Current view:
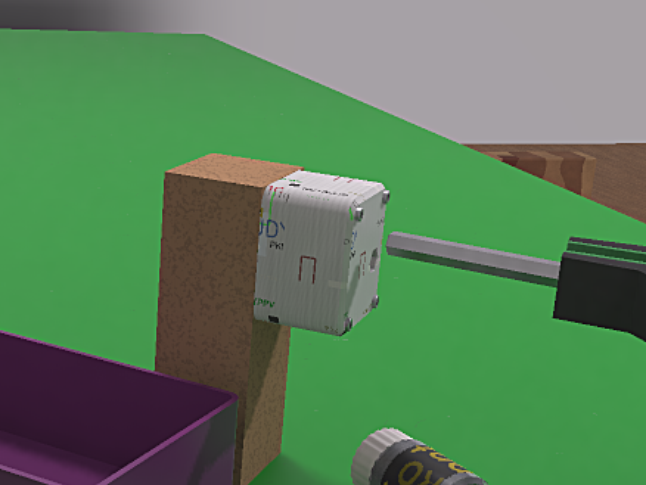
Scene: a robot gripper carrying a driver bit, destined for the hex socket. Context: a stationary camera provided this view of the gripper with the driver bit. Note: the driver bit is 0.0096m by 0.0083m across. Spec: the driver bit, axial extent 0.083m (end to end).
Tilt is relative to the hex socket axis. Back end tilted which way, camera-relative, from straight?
Toward the camera.
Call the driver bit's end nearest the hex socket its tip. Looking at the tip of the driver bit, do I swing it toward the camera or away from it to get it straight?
Toward
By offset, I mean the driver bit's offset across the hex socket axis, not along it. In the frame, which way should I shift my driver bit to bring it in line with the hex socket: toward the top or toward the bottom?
bottom
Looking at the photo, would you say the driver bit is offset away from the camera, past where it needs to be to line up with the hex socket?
No
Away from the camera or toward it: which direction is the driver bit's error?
Toward the camera.
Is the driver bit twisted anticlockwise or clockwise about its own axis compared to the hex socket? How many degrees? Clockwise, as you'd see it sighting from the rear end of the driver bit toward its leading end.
Unclear from this view: probably between 20° clockwise and 8° anticlockwise. A closer look or another angle would help.
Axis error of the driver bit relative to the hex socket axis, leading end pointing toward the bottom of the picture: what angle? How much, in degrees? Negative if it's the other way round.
-1
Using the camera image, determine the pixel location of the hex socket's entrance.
[373, 260]
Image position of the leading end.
[389, 242]
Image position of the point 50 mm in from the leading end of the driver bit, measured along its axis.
[517, 267]
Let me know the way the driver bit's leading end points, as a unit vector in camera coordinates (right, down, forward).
[-0.88, -0.20, 0.43]
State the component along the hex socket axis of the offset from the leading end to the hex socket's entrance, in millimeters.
8.7 mm
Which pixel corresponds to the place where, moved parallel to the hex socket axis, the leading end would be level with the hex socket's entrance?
[367, 238]
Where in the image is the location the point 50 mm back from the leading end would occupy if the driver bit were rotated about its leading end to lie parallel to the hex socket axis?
[519, 265]
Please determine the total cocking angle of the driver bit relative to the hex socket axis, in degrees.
4°
